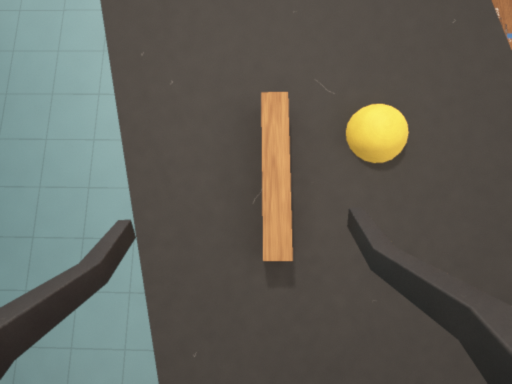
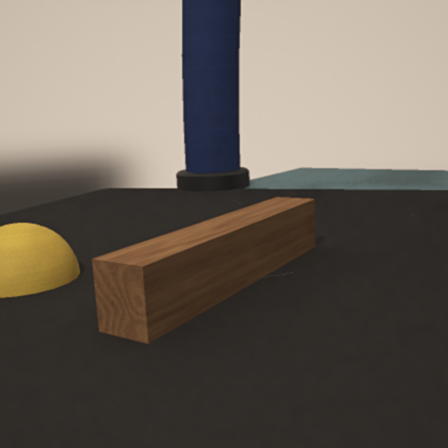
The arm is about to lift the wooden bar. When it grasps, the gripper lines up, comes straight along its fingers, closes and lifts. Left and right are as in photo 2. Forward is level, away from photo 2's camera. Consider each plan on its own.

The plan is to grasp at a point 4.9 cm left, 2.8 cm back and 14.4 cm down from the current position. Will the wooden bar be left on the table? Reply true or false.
false

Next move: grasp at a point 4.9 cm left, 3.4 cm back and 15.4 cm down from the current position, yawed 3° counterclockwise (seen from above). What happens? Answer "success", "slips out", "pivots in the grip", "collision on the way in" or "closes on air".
success

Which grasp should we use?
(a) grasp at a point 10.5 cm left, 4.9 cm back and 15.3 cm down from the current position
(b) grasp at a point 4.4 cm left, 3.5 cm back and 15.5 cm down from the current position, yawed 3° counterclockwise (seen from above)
(b)

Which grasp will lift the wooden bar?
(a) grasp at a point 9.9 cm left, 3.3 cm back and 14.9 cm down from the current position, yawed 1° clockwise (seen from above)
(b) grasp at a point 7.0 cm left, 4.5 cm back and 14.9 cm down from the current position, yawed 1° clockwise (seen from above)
(b)

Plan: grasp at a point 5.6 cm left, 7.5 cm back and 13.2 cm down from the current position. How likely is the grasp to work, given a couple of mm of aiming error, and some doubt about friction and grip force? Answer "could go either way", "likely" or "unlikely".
unlikely

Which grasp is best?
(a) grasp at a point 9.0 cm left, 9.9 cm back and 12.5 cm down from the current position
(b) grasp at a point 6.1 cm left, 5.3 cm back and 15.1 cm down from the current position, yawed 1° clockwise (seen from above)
(b)
